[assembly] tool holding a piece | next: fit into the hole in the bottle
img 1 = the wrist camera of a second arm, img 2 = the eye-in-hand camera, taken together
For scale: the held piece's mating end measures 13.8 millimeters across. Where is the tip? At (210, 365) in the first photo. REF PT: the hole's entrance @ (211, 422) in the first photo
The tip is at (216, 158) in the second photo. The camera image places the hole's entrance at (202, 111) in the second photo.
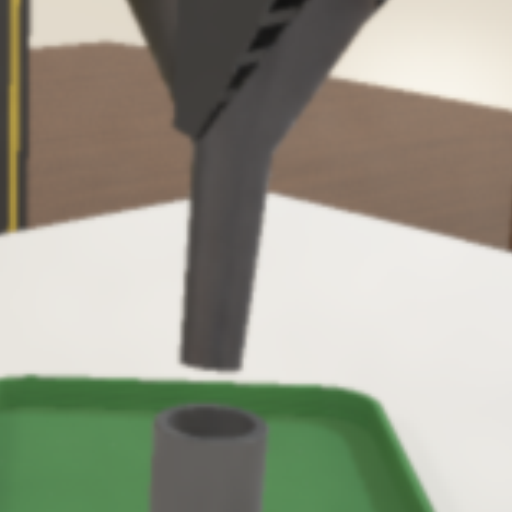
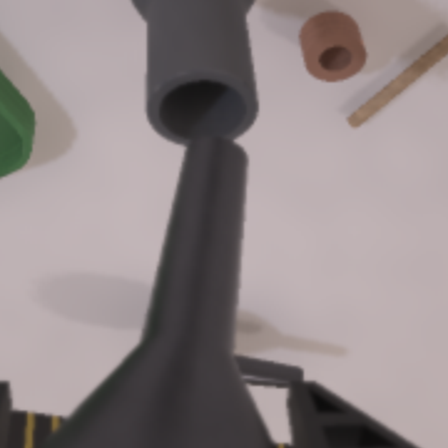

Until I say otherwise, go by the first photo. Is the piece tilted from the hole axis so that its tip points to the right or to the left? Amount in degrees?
3° left
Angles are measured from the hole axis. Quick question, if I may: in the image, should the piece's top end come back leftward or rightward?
It should come back 3° leftward.
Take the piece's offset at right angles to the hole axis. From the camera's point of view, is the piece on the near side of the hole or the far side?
The near side.
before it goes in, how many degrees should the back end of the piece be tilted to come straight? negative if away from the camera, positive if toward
+9°
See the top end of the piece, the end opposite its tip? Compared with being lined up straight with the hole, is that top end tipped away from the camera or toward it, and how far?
Away from the camera, 9 degrees.
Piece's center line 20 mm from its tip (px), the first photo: (222, 250)
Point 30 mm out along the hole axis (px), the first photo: (221, 256)
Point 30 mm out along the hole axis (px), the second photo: (211, 250)
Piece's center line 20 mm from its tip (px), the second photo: (201, 255)
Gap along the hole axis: 11.0 mm
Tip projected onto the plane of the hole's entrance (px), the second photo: (212, 112)
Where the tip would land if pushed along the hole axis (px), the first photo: (206, 425)
